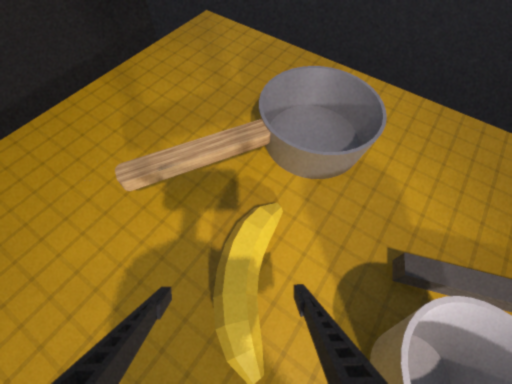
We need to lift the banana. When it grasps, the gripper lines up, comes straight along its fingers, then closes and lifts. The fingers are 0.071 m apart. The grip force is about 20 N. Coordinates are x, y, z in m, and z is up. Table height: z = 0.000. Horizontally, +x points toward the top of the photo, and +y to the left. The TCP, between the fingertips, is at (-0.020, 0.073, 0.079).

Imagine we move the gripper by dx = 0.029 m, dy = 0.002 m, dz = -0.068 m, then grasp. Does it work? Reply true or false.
true
